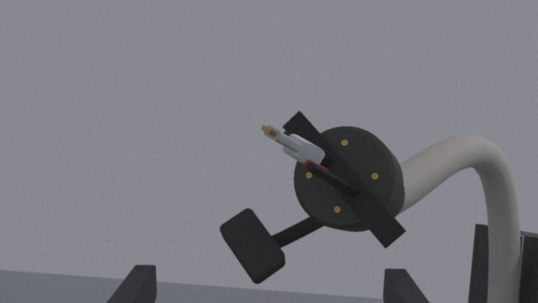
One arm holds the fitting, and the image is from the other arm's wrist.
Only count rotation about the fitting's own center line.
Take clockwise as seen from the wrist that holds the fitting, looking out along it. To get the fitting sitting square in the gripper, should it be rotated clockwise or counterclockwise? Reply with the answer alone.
counterclockwise
